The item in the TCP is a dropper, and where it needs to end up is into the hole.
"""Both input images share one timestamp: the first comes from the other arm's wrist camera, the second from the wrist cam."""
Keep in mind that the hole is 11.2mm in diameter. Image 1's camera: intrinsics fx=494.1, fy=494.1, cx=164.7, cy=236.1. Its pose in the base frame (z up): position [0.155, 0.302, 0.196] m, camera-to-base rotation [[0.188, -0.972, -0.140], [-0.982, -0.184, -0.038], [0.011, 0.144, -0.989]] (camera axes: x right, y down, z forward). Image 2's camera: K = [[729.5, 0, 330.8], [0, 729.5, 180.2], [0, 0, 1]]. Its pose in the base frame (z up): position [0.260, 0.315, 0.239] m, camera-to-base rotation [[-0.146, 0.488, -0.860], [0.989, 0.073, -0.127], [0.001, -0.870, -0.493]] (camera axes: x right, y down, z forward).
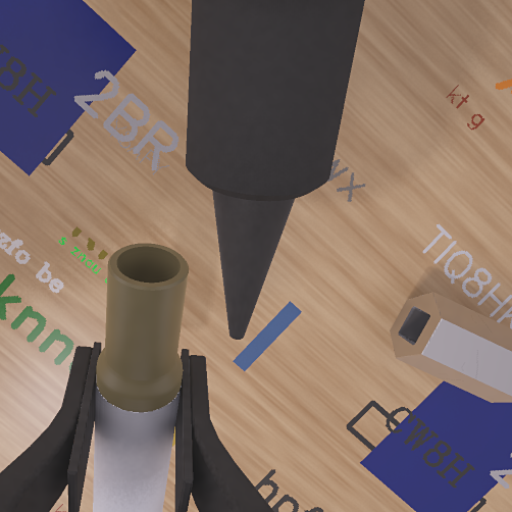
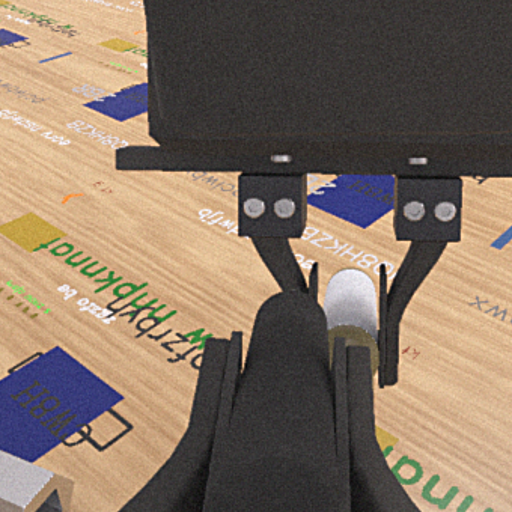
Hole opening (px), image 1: (148, 263)
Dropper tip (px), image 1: (236, 334)
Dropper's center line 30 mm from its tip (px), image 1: (267, 73)
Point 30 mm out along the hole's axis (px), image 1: (163, 92)
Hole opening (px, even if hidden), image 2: (343, 398)
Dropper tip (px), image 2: (293, 293)
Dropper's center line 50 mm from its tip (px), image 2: (285, 389)
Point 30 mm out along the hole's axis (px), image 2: (339, 462)
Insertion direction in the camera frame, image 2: [0.04, -0.12, 0.99]
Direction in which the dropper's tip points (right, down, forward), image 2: [-0.03, -0.13, 0.99]
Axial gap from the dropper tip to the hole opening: 10 mm
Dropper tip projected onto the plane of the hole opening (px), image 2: (297, 281)
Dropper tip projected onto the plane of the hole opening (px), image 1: (224, 391)
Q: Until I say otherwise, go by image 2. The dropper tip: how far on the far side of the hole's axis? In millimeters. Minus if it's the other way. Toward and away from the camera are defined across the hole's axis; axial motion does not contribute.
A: -26
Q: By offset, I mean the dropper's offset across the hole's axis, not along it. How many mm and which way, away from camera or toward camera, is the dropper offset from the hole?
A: 26 mm toward the camera.
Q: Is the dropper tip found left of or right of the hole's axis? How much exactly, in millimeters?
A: Left, 15 mm
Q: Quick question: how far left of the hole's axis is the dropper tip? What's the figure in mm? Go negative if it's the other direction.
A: 15
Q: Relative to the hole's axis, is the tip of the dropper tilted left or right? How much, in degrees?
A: Left, 4°
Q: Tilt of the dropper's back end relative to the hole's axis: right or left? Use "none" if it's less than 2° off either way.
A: Right
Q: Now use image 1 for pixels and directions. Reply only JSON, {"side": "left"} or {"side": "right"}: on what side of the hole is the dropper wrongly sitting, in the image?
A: {"side": "right"}
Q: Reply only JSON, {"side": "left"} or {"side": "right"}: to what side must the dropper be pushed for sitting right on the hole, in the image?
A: {"side": "left"}
